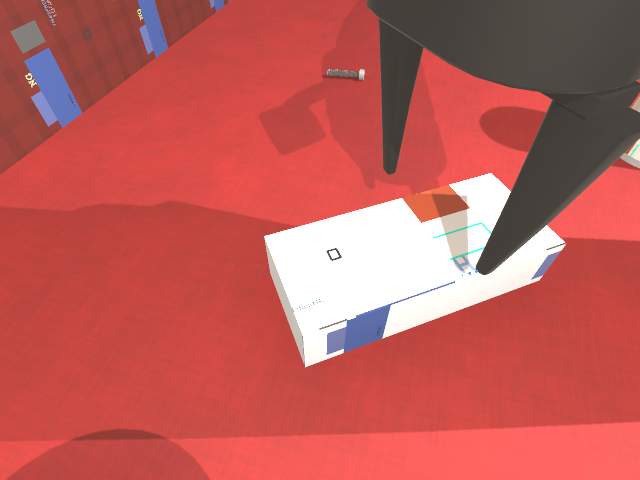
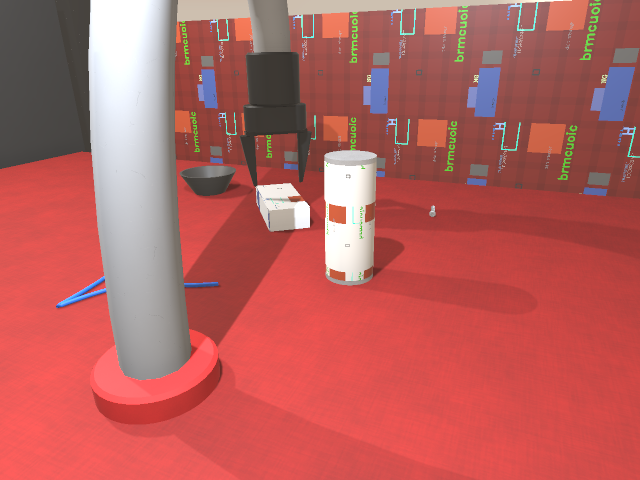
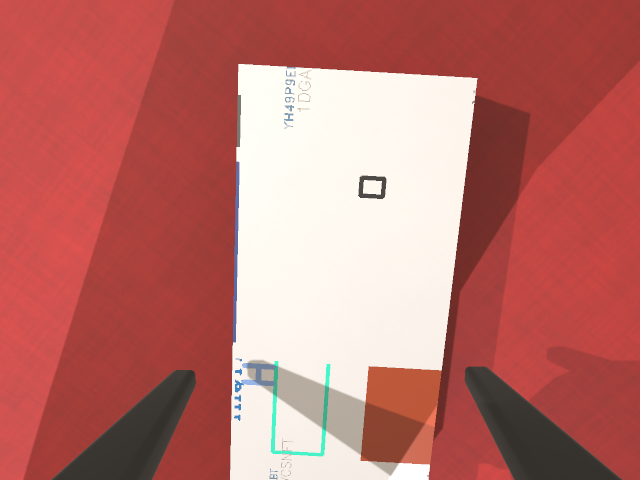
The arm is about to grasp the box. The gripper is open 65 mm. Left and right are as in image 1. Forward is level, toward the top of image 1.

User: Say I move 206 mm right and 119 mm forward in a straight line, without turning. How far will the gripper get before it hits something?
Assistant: About 175 mm
